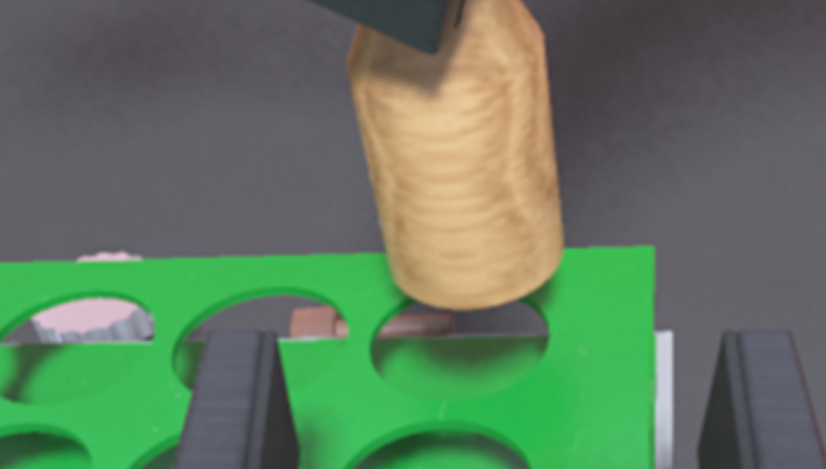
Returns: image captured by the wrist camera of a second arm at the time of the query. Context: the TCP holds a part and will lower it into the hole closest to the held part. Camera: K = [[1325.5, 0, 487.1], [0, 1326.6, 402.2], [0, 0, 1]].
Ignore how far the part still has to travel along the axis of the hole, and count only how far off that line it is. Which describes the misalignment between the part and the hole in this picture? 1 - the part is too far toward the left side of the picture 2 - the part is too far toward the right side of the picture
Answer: 2
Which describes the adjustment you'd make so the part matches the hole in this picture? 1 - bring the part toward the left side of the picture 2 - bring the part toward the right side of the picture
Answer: 1
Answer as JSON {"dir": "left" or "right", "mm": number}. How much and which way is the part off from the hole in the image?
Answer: {"dir": "right", "mm": 4.3}
